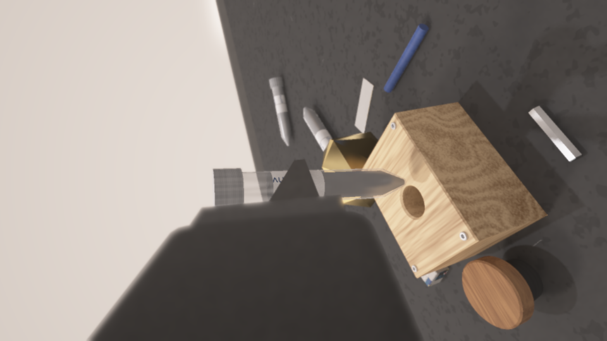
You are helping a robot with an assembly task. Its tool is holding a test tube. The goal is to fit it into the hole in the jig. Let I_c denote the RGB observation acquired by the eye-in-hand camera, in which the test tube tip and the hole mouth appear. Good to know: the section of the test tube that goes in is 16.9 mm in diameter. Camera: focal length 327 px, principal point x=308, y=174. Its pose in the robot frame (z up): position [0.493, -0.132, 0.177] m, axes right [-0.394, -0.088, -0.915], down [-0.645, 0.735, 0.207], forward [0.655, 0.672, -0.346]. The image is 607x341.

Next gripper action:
Swing the test tube's tail end 10° toward the bottom of the picture, pivoting on its leading end. Move the test tube 12.8 mm toward the bottom of the picture and 7.8 mm further from the camera. Then slide it straight in.
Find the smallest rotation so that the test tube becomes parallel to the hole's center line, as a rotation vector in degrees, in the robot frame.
[-6, -8, 0]
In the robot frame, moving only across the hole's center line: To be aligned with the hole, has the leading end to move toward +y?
yes
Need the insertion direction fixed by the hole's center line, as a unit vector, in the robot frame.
[0.00, 0.00, -1.00]
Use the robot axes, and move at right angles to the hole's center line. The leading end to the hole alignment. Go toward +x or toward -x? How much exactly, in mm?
-x, 5.8 mm
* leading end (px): x=404, y=181
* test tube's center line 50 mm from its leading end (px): x=325, y=185
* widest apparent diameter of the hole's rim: 34 px
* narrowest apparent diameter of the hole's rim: 20 px
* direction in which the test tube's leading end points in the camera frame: [0.95, -0.03, 0.32]
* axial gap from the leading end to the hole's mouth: 6.5 mm
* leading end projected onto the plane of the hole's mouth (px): x=412, y=179
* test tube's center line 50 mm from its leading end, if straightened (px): x=329, y=201
